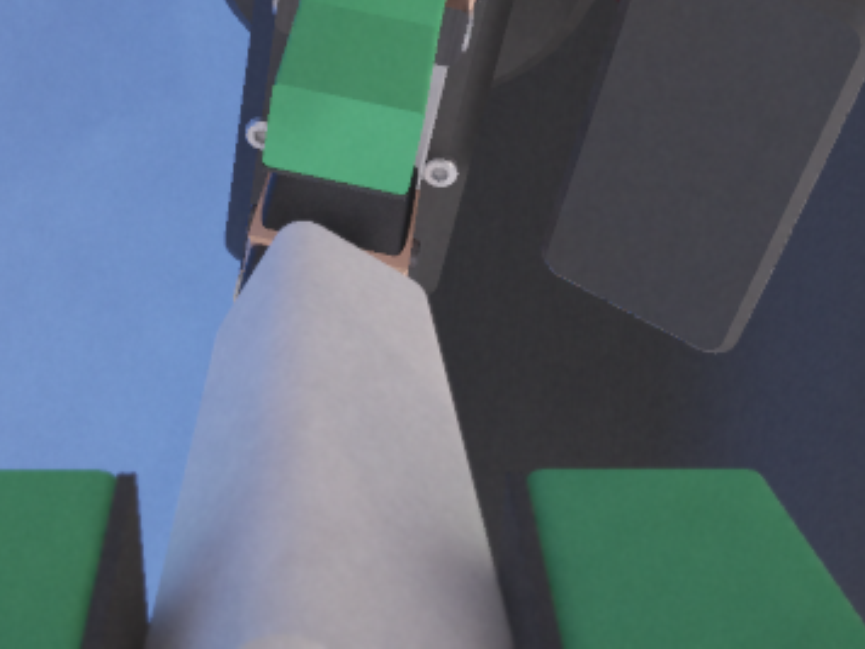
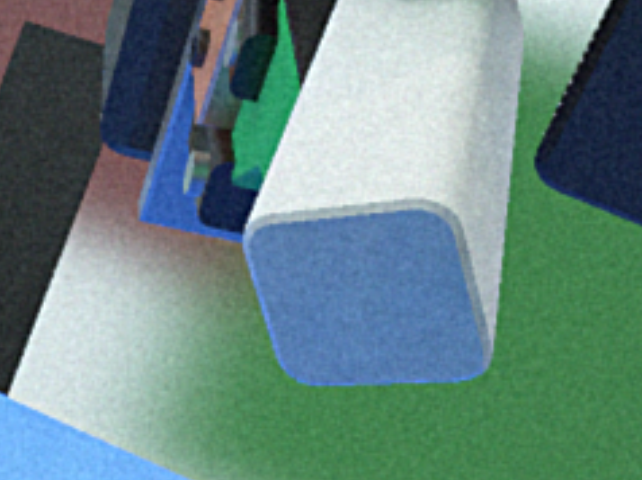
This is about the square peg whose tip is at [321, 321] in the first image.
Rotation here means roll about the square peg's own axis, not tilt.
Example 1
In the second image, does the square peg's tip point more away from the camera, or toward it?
toward
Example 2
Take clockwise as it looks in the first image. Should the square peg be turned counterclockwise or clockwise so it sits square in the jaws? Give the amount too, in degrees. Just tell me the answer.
counterclockwise, 31°
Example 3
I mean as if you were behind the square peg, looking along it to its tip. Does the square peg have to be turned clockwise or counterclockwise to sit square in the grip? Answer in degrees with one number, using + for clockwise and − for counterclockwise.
-31
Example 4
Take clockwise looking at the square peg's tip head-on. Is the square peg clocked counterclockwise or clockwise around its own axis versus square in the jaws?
counterclockwise
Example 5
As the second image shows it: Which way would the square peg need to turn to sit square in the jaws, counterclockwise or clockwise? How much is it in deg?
clockwise, 31°
